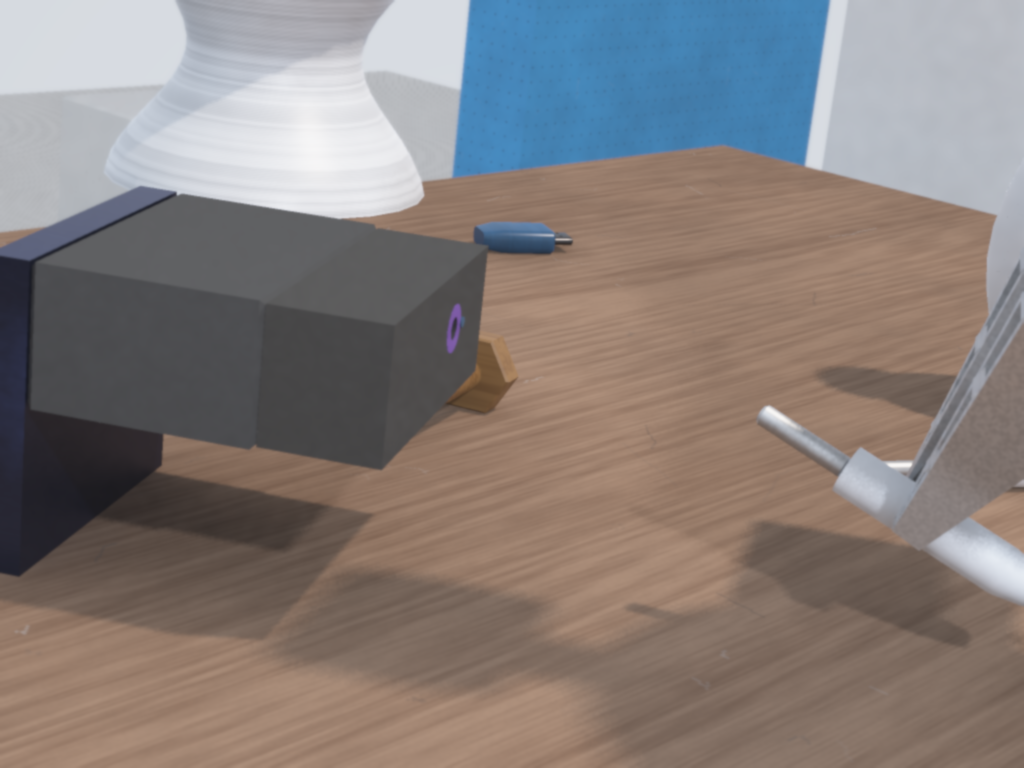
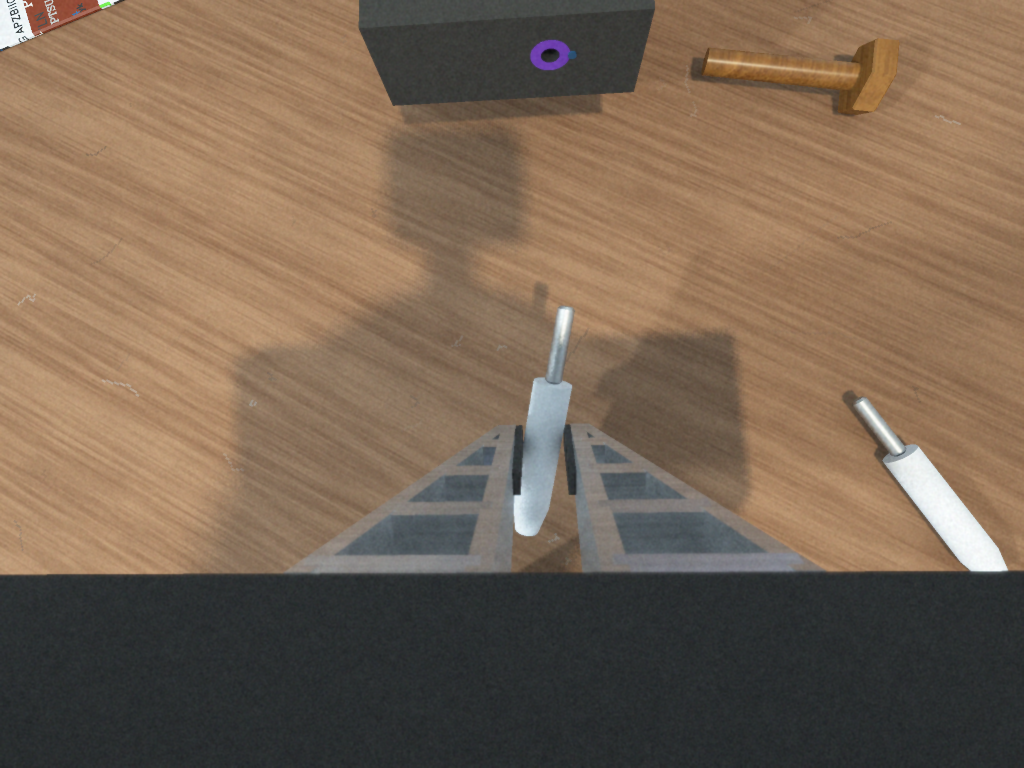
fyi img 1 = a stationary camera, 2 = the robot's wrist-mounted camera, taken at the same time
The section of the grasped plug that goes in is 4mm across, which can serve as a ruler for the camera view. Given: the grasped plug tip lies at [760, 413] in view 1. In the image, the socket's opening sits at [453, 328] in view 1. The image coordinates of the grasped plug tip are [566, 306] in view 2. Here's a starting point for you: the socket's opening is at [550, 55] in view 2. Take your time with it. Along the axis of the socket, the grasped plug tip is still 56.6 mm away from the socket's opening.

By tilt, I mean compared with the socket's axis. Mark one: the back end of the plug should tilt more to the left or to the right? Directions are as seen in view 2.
right
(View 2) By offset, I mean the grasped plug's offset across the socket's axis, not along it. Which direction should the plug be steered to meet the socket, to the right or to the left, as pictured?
It should be steered to the left.
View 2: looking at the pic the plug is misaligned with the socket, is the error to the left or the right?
to the right
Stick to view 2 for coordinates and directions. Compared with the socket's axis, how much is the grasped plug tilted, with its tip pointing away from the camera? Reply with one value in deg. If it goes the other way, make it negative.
-21
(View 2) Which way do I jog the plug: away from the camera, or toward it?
toward
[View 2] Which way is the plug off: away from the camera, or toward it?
away
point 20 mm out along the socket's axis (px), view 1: [561, 346]
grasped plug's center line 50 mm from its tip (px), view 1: [1005, 572]
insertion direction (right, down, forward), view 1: [-0.97, -0.17, 0.19]
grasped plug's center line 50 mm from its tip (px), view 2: [531, 505]
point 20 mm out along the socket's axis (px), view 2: [552, 138]
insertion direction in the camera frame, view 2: [-0.02, -0.99, 0.12]
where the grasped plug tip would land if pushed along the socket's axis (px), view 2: [559, 75]
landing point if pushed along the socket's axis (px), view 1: [453, 359]
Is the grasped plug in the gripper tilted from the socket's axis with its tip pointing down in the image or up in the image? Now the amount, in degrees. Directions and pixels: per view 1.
up, 23 deg
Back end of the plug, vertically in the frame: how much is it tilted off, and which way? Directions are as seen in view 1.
23°, down
